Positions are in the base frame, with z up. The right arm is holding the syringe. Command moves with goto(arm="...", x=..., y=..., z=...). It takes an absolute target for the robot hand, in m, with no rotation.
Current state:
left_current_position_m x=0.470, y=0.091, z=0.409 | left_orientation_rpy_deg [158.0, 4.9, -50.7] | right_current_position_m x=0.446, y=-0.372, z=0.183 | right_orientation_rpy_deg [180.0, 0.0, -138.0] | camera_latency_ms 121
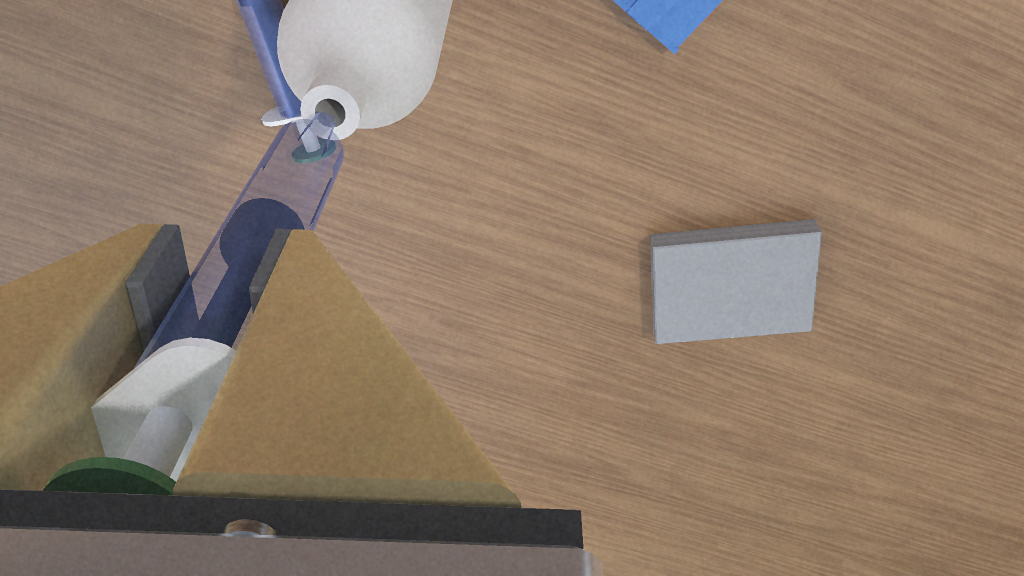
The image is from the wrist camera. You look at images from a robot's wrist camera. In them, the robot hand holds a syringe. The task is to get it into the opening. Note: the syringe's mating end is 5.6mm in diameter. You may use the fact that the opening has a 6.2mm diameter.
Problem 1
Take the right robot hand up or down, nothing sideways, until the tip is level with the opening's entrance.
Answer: goto(arm="right", x=0.446, y=-0.372, z=0.181)
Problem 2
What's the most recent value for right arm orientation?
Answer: [180.0, 0.0, -138.0]
